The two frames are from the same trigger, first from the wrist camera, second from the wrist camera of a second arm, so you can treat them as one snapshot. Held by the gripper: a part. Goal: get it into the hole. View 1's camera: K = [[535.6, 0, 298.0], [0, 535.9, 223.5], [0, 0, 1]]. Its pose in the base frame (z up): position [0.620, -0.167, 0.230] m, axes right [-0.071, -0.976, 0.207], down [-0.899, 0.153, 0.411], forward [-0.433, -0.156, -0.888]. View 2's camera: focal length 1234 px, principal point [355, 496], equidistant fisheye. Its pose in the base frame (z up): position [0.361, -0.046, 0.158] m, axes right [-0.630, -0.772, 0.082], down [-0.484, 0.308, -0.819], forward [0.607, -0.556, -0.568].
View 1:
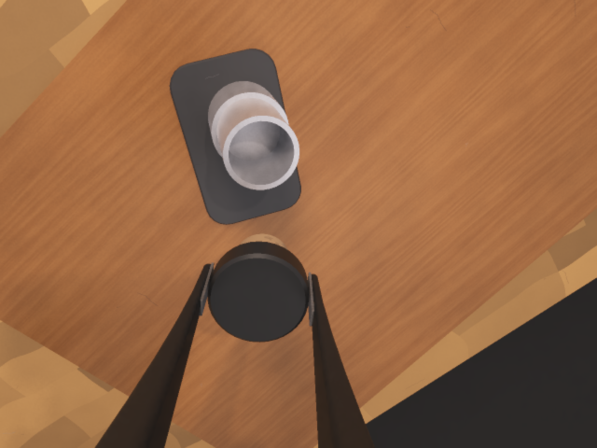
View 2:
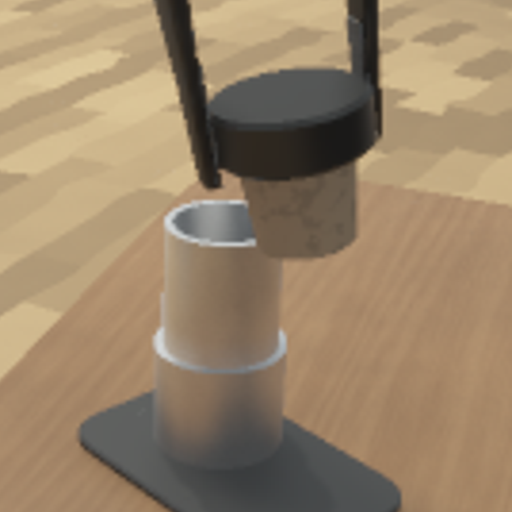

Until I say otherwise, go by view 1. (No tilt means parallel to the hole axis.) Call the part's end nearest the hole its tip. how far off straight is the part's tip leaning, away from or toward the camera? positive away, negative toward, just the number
+6°
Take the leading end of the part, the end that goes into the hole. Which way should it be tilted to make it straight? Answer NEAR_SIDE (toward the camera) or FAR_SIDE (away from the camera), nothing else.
NEAR_SIDE
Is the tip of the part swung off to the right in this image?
Yes.
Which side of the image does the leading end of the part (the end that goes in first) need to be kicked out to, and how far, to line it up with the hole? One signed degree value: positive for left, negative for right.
9°
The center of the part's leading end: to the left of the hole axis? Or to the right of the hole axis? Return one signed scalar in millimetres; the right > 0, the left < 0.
-12.7
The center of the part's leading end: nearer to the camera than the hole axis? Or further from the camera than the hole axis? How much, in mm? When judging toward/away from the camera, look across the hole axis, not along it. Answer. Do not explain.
Further, 32.5 mm
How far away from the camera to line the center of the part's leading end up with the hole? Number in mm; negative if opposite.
-32.5
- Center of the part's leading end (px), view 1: [262, 259]
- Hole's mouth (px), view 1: [261, 153]
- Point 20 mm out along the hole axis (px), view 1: [271, 173]
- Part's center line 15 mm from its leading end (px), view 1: [260, 279]
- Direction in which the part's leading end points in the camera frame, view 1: [-0.02, -0.37, 0.93]
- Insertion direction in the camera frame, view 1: [-0.21, -0.41, 0.89]
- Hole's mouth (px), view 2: [225, 222]
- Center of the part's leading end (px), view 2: [307, 236]
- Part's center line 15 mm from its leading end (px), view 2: [297, 164]
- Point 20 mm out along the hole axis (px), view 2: [228, 133]
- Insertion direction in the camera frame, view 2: [-0.08, 0.82, 0.57]
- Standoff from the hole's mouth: 10.4 mm
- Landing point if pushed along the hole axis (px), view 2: [304, 286]
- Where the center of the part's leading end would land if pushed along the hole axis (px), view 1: [258, 245]
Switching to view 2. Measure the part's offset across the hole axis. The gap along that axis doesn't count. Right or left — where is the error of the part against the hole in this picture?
Right
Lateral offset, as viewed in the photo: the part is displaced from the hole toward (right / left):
Right
